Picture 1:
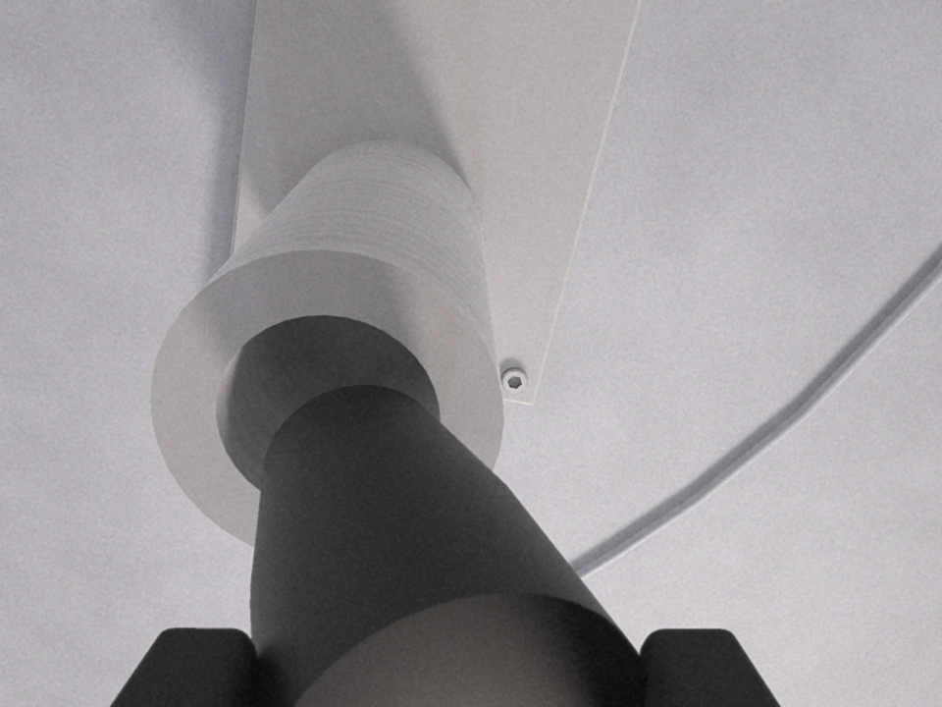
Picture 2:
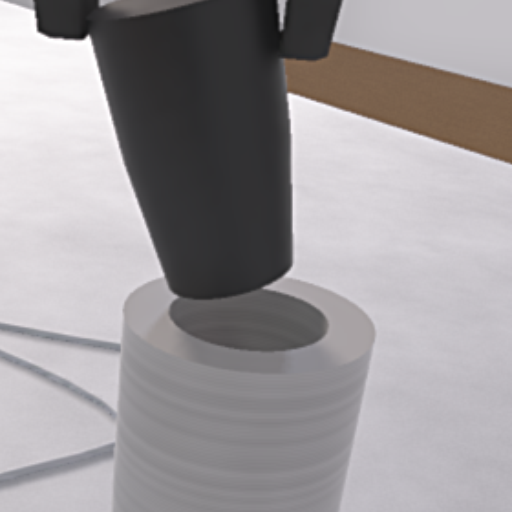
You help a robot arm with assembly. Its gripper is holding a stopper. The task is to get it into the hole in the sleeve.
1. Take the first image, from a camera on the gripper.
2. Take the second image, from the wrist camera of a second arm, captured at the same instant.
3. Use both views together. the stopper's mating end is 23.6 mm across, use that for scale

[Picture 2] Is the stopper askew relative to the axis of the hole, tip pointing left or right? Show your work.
Tip at (230, 272)
30 mm back along its center line: (190, 62)
If it were straight, that would be at (255, 56)
The difference has a component of 63.4 px left
At about 7.53 px/mm, that's 63.4 / 7.53 = 8.4 mm
Its rear end leans asin(8.4 / 30) = 16° that way, so its tip points right
Answer: Right
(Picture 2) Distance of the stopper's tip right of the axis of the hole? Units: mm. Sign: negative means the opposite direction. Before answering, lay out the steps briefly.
Tip at (230, 272), hole at (248, 316)
Gap along the axis ≈ 5.5 mm
Pushed straight in, it lands at (225, 306)
Its miss has a component of 23.6 px left
Scale that way ≈ 6.68 px/mm
Offset = 23.6 / 6.68 = 3.5 mm
Answer: -3.5
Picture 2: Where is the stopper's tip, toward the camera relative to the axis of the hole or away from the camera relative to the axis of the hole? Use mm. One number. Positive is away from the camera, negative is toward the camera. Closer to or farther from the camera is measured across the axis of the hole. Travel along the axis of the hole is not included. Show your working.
Picture 2: tip at (230, 272), hole at (248, 316)
Picture 1: tip at (357, 469), hole at (328, 420)
Let g be the gap along the axis, d the offset away from picture 2's camera, and s the offset to the right in picture 2
s ≈ -3.5 mm
In picture 2 it looks 6.1 mm out along the axis: 0.92 g + 0.39 d = 6.1
In picture 1 it looks 4.0 mm out along the axis: 0.47 g + 0.84 d + 0.27 s = 4.0
Solving: g = 5.4 mm, d = 2.9 mm
Answer: 2.9
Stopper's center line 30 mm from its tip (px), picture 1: (432, 670)
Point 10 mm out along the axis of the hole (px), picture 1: (314, 467)
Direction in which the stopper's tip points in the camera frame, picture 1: [-0.30, -0.35, 0.89]
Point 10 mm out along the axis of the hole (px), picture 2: (256, 252)
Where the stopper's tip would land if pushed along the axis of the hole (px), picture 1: (362, 444)
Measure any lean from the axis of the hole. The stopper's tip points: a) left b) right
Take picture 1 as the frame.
a
